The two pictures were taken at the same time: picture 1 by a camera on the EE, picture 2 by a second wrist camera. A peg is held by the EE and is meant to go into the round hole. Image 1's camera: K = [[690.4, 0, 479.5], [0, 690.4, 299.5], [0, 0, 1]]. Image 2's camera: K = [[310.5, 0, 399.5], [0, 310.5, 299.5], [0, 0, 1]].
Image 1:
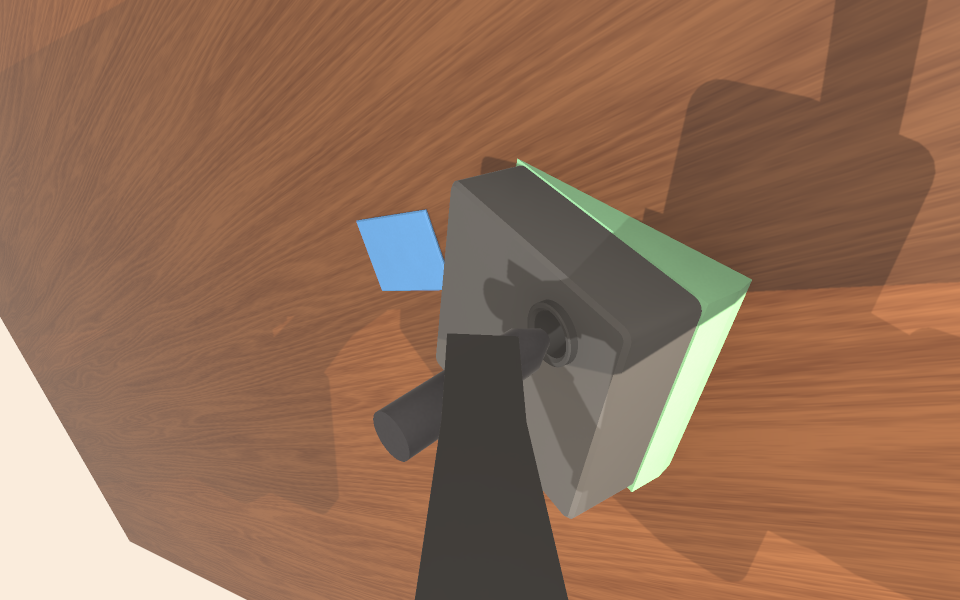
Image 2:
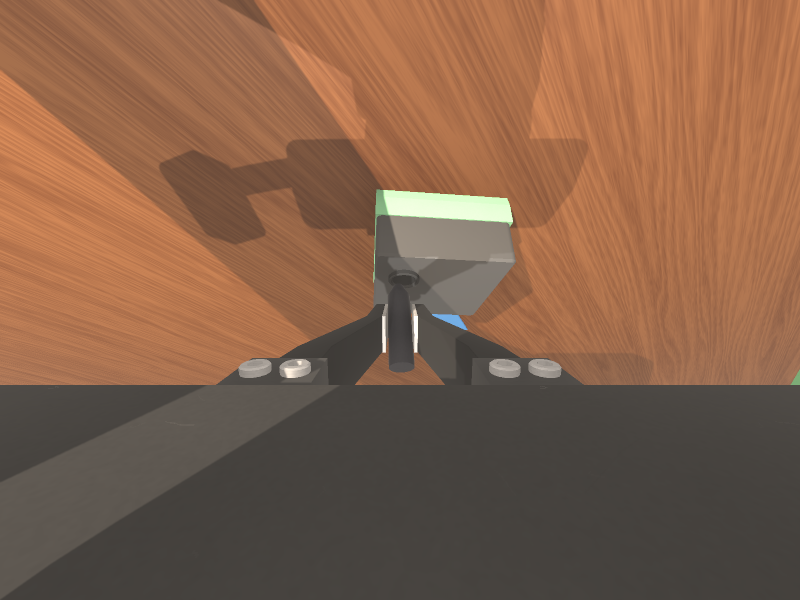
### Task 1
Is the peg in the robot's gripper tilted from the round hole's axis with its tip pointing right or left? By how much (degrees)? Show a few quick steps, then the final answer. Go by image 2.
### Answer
Tip at (398, 286)
30 mm back along its center line: (400, 334)
If it were straight, that would be at (398, 338)
The difference has a component of 2.3 px right
At about 1.99 px/mm, that's 2.3 / 1.99 = 1.2 mm
Its rear end leans asin(1.2 / 30) = 2° that way, so its tip points left
Final answer: 2° left
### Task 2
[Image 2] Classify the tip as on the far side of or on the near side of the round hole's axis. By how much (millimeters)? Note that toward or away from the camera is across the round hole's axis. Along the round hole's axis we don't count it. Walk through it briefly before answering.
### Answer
Image 2: tip at (398, 286), round hole at (403, 281)
Image 1: tip at (541, 337), round hole at (547, 335)
Let g be the gap along the axis, d the offset away from image 2's camera, and s the offset to the right in image 2
s ≈ -3.2 mm
In image 2 it looks 2.6 mm out along the axis: 0.88 g + 0.47 d = 2.6
In image 1 it looks 0.1 mm across the axis (down is positive): -0.72 d + 0.69 s = 0.1
Solving: g = 4.7 mm, d = -3.2 mm
Final answer: 3.2 mm to the near side
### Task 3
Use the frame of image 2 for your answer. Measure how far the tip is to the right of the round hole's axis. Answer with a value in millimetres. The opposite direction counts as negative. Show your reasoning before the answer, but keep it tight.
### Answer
Tip at (398, 286), round hole at (403, 281)
Gap along the axis ≈ 4.7 mm
Pushed straight in, it lands at (398, 278)
Its miss has a component of 5.7 px left
Scale that way ≈ 1.78 px/mm
Offset = 5.7 / 1.78 = 3.2 mm
Final answer: -3.2
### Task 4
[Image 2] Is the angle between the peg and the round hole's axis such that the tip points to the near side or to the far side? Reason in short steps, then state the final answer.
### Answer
If it were straight, the peg would be seen about 63° from end-on
It's seen about 52° from end-on
Its rear end leans 63 - 52 = 11° to the near side, so its tip points to the far side
Final answer: Far side
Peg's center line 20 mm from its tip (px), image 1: (484, 375)
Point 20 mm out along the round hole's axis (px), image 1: (482, 361)
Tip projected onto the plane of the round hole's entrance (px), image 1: (556, 332)
